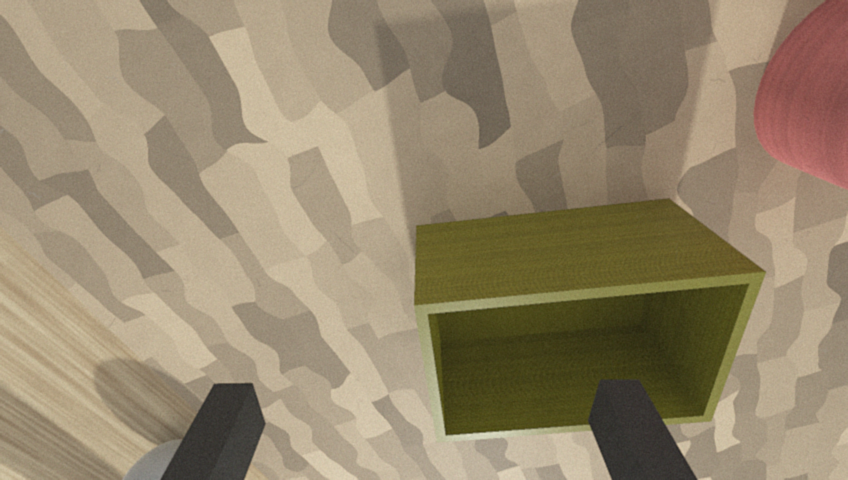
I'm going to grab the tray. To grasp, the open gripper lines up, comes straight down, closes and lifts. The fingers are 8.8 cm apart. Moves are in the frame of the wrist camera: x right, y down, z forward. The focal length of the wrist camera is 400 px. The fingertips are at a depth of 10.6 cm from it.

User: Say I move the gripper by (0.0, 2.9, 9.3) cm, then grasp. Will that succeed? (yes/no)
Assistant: no

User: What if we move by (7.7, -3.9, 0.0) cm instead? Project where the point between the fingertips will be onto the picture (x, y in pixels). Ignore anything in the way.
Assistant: (717, 253)

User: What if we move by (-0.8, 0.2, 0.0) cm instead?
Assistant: (394, 407)

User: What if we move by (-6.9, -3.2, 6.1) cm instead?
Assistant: (260, 265)

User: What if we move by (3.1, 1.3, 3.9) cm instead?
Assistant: (512, 393)

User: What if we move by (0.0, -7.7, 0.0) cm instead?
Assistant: (426, 110)

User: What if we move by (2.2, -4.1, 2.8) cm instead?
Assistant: (489, 244)

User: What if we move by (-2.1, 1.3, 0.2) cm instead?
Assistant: (349, 442)

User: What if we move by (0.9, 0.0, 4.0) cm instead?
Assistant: (449, 356)
